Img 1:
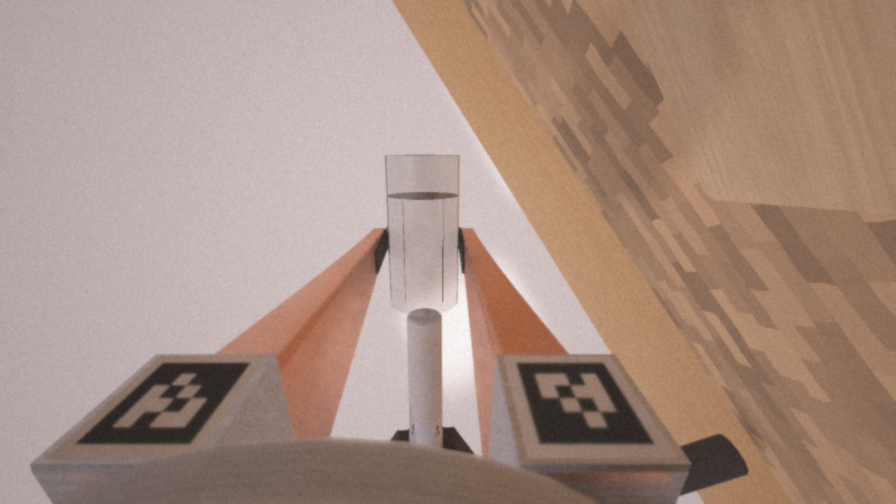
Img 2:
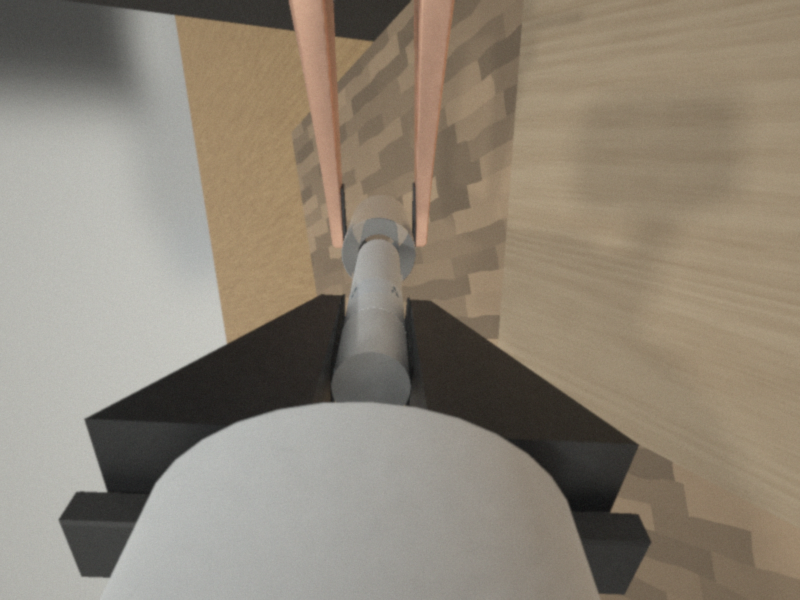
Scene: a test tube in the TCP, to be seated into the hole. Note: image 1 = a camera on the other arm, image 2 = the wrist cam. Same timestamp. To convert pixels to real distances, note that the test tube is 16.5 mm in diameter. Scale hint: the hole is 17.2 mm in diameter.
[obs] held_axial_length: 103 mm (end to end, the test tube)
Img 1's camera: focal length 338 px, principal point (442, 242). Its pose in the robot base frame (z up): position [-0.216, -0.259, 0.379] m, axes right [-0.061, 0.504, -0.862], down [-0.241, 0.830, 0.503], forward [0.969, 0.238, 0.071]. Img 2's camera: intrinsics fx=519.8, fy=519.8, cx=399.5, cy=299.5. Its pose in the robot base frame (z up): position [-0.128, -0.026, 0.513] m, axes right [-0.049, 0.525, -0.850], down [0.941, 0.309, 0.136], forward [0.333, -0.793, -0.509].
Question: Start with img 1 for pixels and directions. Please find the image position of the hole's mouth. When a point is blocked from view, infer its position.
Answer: (424, 301)
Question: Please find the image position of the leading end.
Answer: (424, 315)
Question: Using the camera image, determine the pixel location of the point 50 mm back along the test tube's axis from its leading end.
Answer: (425, 408)
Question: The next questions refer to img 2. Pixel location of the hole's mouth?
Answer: (378, 254)
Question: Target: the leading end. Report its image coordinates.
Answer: (378, 259)
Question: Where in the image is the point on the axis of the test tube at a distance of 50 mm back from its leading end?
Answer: (376, 301)
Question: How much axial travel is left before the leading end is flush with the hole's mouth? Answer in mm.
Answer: 7 mm
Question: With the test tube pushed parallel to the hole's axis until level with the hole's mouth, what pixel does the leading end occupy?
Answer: (378, 254)
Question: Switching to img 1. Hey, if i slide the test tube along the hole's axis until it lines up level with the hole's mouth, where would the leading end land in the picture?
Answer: (424, 301)
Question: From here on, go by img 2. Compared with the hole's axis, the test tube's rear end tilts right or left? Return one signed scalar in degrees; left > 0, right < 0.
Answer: 0
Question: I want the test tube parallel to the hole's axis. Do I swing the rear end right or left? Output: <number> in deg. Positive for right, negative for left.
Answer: 0
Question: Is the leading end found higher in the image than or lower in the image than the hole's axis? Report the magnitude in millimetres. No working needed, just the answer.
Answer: 0 mm
